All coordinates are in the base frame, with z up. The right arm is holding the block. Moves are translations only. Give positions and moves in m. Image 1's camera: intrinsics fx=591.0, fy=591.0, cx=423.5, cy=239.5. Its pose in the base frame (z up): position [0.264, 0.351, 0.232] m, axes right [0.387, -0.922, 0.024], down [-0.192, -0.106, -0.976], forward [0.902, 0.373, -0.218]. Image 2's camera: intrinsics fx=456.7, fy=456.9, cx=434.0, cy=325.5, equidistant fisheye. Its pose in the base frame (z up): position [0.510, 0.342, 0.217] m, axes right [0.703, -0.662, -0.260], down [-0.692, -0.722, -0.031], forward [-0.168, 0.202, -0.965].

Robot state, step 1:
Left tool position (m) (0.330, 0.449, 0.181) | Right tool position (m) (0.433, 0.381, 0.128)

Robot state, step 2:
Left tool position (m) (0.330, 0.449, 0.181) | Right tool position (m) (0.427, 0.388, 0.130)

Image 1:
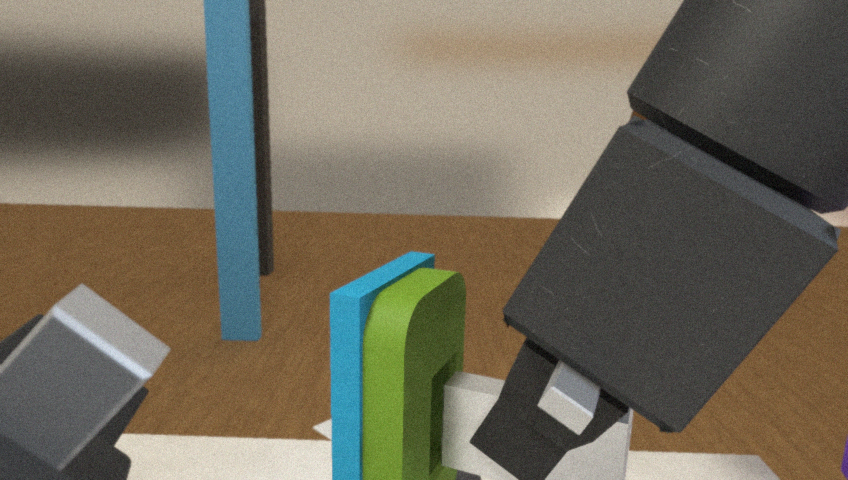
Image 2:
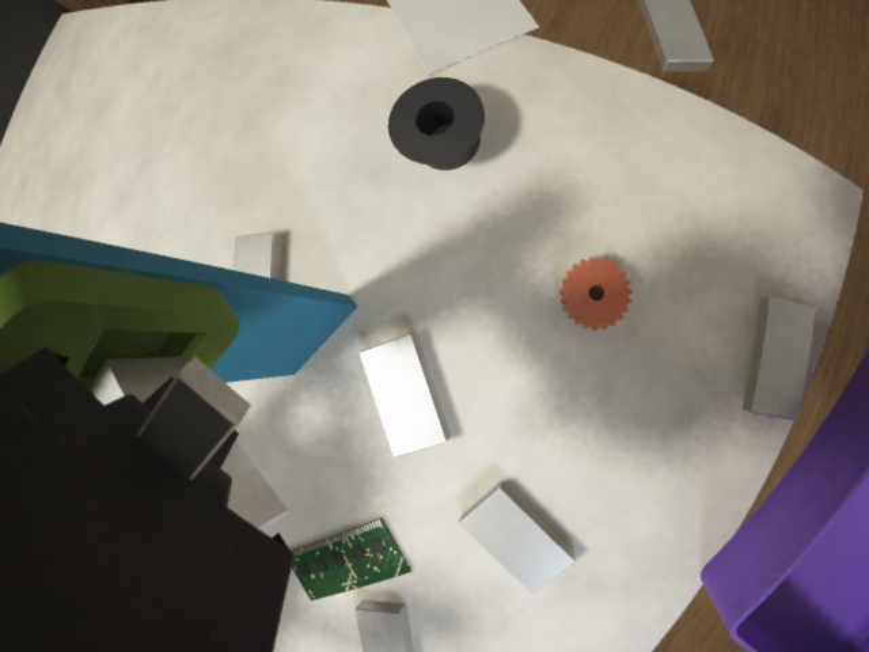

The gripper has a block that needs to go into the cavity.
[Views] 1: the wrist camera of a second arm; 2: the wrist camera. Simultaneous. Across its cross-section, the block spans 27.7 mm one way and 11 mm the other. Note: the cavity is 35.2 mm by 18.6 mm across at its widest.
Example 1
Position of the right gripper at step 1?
(0.433, 0.381, 0.128)
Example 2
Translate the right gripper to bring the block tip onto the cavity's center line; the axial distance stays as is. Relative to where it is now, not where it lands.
(0.002, 0.000, -0.002)
